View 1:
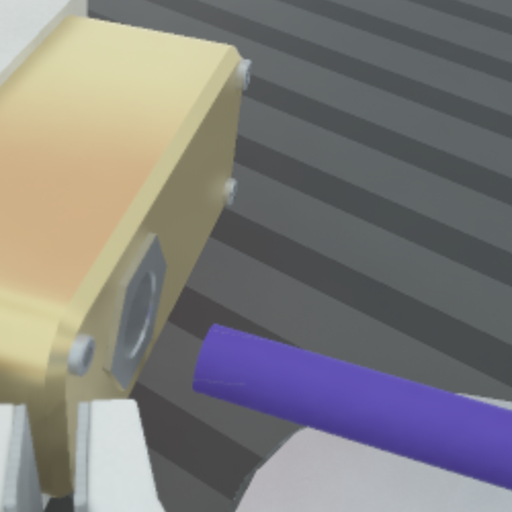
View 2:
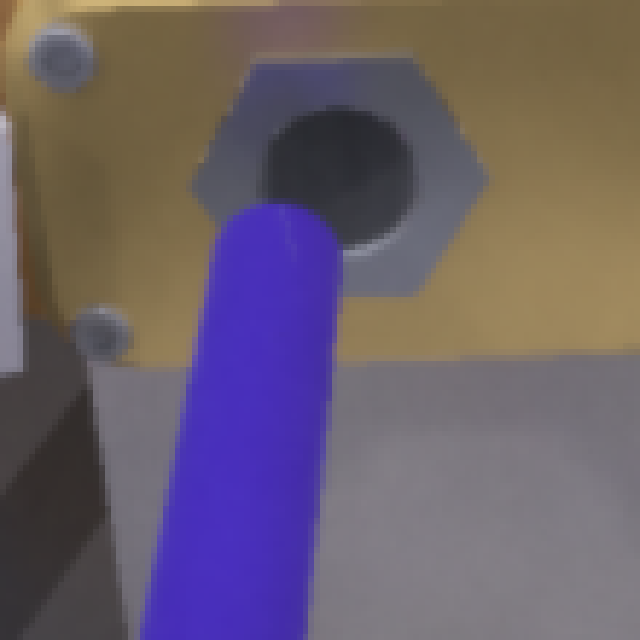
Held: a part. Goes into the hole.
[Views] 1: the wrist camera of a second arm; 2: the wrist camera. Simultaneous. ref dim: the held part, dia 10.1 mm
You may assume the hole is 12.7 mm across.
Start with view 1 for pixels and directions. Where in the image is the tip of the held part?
x=205, y=357
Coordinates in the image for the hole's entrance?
x=140, y=315
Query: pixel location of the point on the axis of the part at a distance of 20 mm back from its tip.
x=342, y=399
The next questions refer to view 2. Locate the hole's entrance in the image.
x=339, y=183
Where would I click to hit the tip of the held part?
x=277, y=262
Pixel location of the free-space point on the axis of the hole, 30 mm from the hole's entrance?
x=335, y=392
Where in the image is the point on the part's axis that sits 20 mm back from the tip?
x=256, y=409
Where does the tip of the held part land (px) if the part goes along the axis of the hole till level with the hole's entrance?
x=282, y=189
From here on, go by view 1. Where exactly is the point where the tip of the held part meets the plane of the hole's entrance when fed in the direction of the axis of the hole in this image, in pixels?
x=129, y=337
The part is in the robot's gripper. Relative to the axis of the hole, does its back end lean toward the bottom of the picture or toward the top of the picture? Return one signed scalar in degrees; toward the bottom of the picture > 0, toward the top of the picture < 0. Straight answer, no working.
1
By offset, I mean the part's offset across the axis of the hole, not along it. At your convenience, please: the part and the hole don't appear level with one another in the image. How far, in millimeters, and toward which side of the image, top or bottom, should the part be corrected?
Toward the top, 4 mm
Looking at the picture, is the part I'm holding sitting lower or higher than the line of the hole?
lower
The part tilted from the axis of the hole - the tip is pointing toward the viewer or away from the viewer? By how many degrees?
away, 2°
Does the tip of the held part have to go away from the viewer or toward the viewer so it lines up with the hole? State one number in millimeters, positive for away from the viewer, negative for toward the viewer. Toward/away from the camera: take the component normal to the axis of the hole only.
3
